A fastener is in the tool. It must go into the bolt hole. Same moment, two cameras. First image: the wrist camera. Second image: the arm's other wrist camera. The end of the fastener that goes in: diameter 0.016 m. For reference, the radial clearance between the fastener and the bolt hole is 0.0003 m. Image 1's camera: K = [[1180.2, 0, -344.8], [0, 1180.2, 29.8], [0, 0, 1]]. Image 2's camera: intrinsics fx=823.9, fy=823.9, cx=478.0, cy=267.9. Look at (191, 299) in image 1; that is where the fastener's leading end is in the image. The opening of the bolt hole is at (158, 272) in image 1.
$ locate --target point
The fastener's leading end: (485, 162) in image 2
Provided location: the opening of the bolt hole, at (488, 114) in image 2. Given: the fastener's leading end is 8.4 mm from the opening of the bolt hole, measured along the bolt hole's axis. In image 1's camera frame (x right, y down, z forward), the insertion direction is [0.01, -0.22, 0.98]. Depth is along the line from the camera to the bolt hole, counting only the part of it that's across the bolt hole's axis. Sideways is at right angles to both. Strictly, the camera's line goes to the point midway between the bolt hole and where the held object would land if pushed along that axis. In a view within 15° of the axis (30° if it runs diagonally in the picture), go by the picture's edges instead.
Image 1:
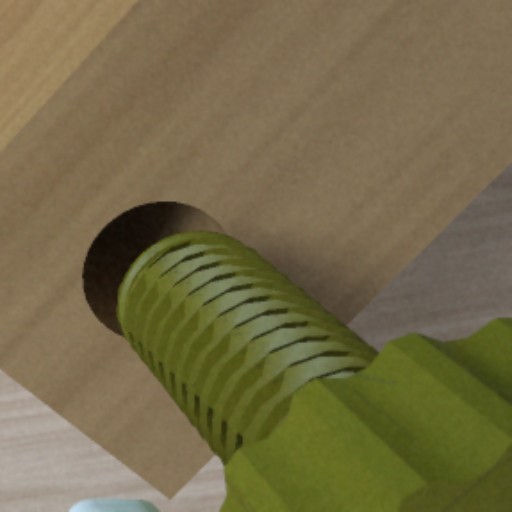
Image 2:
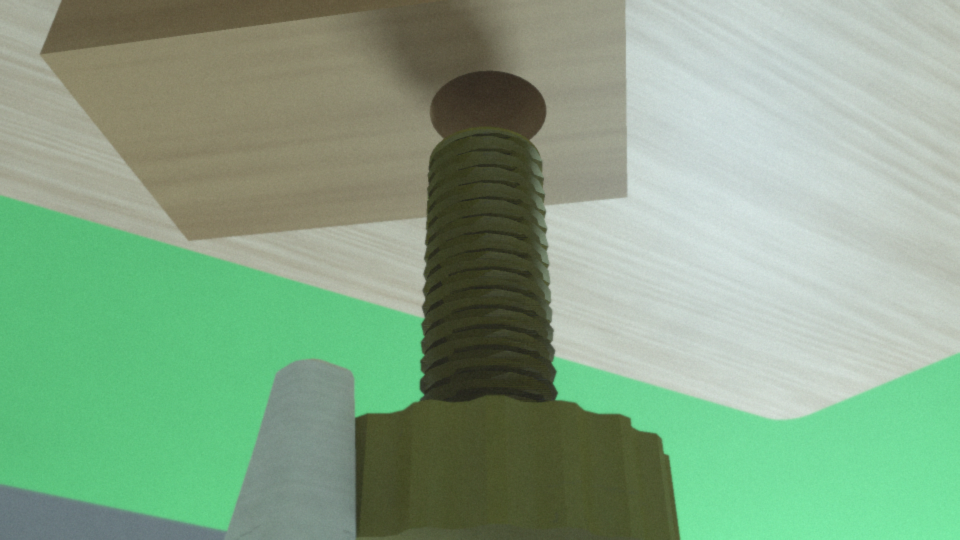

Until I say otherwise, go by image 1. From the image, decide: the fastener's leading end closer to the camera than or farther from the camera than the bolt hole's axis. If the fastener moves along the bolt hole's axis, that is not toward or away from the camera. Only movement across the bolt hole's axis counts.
closer
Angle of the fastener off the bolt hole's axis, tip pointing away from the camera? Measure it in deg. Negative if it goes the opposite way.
0.0
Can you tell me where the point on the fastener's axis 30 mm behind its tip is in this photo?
(359, 470)
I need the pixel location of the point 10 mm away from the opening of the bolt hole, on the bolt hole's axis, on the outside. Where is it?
(198, 314)
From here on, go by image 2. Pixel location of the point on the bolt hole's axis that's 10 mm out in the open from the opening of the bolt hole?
(488, 168)
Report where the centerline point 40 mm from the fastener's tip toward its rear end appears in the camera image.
(488, 441)
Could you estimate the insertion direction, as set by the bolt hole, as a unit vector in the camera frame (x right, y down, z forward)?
[-0.01, -0.84, 0.54]
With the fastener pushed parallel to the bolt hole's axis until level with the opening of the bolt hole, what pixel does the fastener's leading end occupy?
(484, 117)
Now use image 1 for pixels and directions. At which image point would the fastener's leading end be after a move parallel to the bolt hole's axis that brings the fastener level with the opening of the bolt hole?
(158, 265)
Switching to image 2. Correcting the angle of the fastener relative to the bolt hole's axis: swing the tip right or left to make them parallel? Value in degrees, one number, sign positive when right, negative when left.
0.0
